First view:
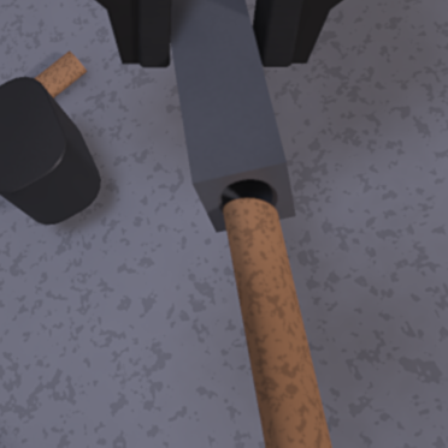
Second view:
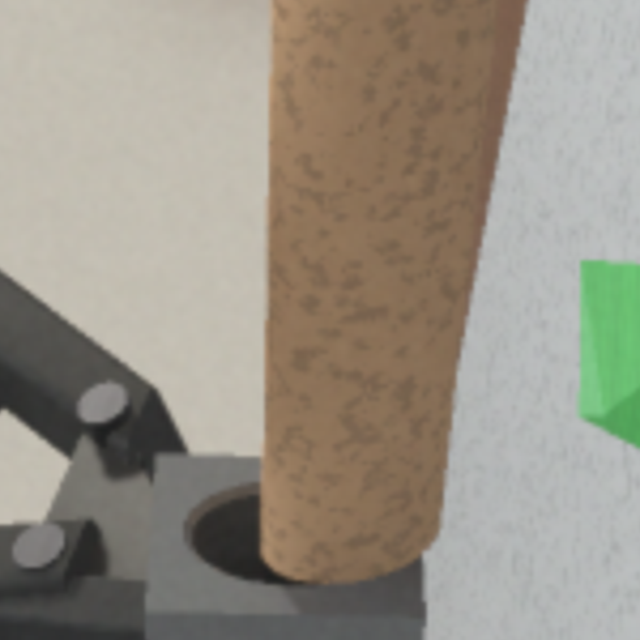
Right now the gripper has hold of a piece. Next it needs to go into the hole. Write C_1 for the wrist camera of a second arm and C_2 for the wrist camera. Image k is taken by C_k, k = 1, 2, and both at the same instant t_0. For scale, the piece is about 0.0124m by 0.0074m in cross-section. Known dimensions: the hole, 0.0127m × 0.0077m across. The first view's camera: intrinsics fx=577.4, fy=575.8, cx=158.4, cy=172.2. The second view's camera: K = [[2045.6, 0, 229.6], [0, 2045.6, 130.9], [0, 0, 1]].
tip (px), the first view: (251, 214)
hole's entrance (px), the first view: (247, 201)
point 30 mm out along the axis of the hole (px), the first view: (291, 414)
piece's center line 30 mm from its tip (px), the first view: (293, 420)
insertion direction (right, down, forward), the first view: [-0.10, -0.86, 0.51]
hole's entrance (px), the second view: (286, 532)
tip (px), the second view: (351, 534)
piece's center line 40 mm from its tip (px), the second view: (381, 67)
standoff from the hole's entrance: 0.000 m
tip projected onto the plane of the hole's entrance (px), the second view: (351, 536)
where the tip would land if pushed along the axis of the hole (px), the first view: (250, 213)

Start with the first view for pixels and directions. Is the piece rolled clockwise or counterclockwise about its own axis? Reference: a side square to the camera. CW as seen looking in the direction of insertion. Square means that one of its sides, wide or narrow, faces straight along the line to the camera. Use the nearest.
counterclockwise

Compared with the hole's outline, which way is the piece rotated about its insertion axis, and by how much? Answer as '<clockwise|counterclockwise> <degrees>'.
counterclockwise 18

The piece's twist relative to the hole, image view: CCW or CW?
CCW

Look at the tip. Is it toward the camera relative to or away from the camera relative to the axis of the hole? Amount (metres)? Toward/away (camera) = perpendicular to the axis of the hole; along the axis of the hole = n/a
away, 0.004 m

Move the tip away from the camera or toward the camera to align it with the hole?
toward

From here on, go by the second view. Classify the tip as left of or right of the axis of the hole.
right

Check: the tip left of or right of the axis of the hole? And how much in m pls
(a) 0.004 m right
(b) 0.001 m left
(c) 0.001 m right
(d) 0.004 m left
a
